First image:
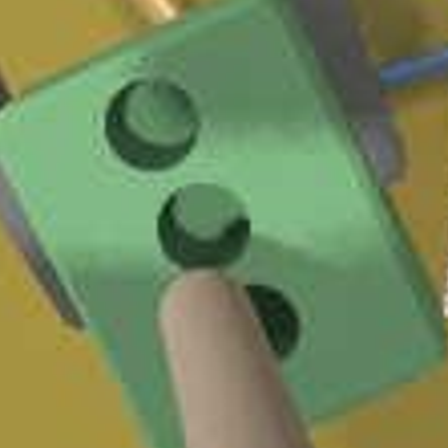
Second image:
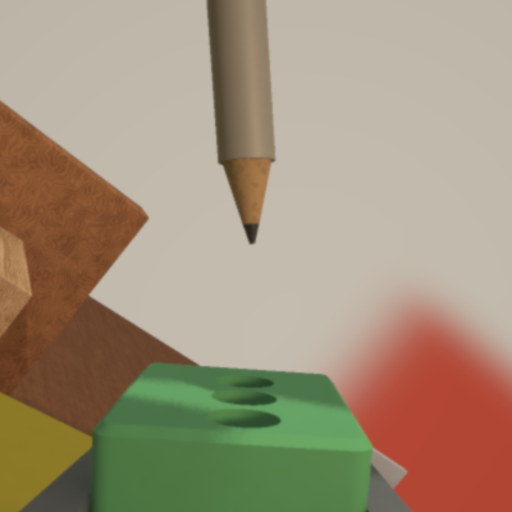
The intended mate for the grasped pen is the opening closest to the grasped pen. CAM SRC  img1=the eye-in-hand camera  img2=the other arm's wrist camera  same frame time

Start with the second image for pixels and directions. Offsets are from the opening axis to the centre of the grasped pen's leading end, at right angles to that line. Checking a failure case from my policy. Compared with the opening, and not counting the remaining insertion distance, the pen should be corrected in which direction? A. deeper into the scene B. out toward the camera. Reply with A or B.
B
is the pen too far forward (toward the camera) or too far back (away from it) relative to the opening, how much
too far back, 1.8 mm
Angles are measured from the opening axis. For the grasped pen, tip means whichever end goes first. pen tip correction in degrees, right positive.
-8
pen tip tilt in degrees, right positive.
8
